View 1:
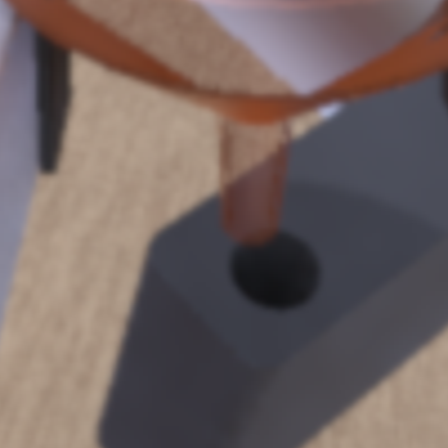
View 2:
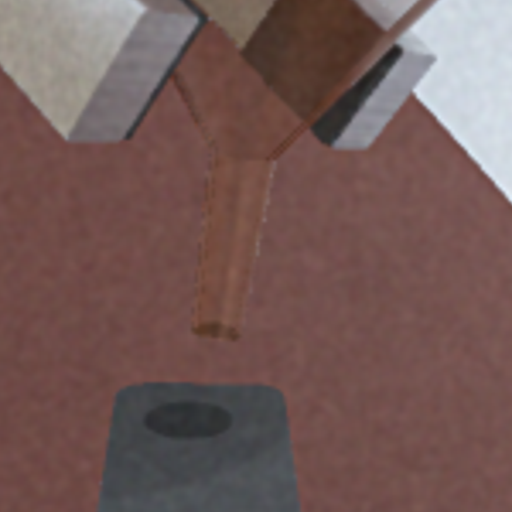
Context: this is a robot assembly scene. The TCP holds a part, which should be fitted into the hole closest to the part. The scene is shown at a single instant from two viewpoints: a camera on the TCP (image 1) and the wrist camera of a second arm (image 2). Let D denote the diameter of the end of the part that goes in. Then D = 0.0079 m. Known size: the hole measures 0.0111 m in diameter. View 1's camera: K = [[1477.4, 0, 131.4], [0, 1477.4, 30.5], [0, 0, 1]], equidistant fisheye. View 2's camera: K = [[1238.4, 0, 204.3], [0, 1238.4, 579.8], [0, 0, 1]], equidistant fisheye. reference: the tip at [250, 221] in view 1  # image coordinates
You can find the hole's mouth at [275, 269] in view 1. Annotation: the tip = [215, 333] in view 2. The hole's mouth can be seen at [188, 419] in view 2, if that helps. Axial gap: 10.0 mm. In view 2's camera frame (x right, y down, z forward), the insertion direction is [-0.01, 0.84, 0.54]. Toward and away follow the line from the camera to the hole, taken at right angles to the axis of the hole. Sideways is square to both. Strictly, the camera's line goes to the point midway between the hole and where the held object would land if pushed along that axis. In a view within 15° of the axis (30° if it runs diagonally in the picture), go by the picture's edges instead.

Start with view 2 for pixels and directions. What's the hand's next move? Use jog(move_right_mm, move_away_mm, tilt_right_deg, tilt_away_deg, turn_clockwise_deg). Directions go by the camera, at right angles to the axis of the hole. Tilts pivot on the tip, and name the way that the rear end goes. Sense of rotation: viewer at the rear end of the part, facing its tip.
jog(-3.3, -3.9, -7, -7, 0)
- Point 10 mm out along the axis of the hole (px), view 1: [294, 223]
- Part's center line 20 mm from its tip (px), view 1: [255, 109]
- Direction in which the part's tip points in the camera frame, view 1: [0.03, 0.66, 0.75]
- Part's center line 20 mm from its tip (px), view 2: [239, 174]
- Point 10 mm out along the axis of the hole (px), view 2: [189, 344]
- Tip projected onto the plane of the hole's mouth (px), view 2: [214, 406]
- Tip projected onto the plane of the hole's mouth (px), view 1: [232, 266]
